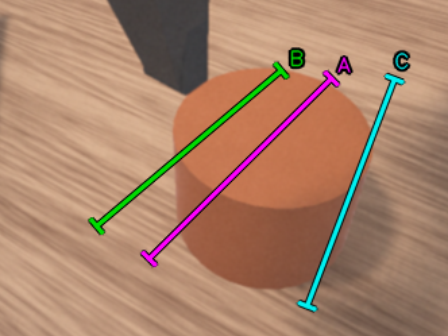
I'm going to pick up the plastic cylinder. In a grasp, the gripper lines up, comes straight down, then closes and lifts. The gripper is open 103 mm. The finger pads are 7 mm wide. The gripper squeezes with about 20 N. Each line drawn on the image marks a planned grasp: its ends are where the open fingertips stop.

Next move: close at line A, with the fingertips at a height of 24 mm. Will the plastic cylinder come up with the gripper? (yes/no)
yes
